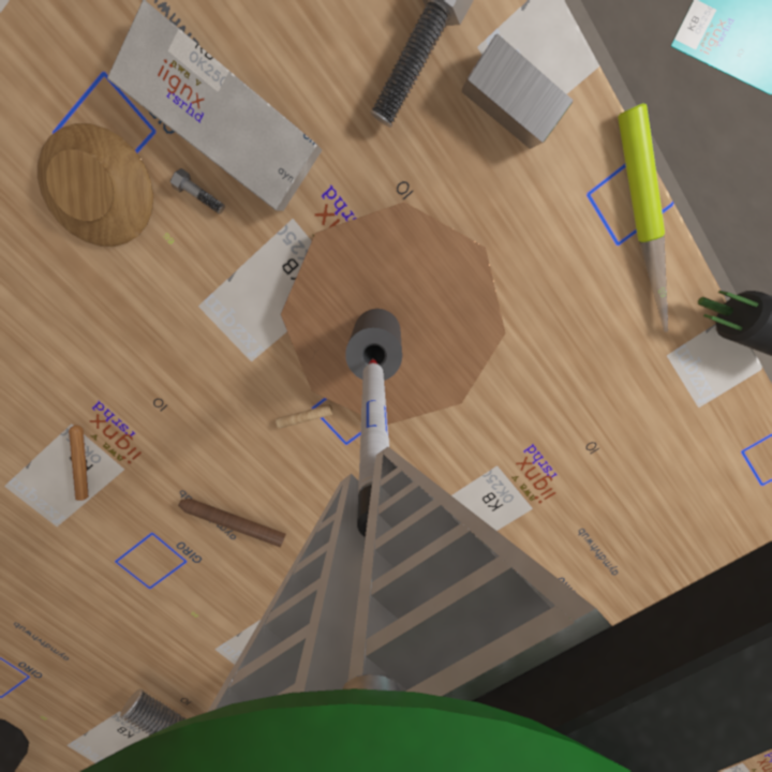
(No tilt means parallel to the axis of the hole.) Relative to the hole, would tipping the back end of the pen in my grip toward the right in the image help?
No
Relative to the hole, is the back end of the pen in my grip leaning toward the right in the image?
Yes
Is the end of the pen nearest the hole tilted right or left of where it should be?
left
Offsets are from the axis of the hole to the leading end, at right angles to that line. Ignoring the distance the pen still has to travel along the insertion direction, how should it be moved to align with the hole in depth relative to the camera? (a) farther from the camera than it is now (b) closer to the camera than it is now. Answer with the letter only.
b
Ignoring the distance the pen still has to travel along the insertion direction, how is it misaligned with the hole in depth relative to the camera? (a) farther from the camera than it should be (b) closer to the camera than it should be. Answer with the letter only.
a
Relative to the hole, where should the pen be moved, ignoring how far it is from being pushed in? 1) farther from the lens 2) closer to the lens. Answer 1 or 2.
2
